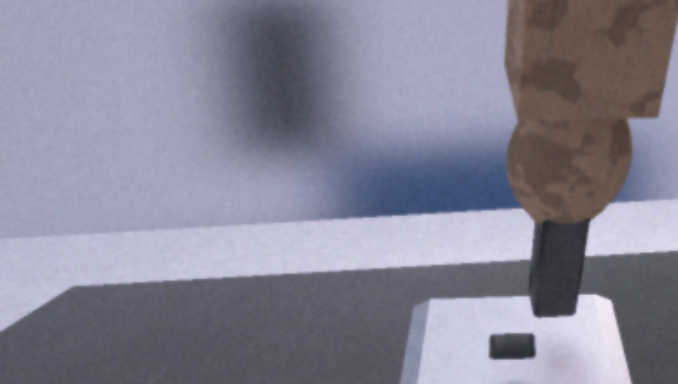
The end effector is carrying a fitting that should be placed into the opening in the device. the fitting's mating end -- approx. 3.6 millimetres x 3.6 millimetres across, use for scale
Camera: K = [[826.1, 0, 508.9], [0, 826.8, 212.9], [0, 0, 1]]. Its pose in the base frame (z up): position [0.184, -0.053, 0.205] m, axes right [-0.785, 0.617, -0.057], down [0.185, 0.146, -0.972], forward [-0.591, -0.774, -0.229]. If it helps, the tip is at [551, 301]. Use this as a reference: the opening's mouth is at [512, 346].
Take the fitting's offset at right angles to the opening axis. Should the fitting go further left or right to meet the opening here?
left
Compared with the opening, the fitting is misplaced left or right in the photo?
Right
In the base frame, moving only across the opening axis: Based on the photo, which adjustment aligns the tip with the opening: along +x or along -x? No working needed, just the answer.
+x
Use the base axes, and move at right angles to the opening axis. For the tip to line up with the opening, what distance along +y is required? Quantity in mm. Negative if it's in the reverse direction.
-0.3
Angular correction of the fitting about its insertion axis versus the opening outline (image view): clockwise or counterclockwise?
clockwise
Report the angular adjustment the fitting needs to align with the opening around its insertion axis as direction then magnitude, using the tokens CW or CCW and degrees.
CW 7
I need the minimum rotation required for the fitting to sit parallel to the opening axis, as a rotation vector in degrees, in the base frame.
[15, -6, 0]
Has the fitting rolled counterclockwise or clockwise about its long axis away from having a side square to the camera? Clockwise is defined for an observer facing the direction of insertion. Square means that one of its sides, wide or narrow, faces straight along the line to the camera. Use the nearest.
counterclockwise
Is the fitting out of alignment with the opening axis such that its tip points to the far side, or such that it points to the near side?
far side
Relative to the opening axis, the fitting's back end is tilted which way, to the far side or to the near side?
near side
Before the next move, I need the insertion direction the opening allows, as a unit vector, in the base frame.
[-0.10, -0.17, -0.98]
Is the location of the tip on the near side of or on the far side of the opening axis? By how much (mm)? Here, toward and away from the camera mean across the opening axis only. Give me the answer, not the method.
2.4 mm to the far side
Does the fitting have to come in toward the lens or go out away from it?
in
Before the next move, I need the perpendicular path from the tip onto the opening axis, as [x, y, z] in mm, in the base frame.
[4.1, -0.3, -0.3]
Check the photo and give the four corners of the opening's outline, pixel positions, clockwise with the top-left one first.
[489, 334], [534, 332], [536, 358], [488, 360]
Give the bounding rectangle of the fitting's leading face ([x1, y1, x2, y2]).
[527, 285, 576, 319]
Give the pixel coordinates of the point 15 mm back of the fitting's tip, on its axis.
[569, 156]
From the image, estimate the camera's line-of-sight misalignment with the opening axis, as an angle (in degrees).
56
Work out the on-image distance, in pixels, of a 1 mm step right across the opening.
12.1
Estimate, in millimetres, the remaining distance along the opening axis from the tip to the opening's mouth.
2.7 mm
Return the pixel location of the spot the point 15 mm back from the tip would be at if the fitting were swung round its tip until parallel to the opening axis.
[550, 131]
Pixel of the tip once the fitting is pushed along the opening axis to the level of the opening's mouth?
[551, 329]
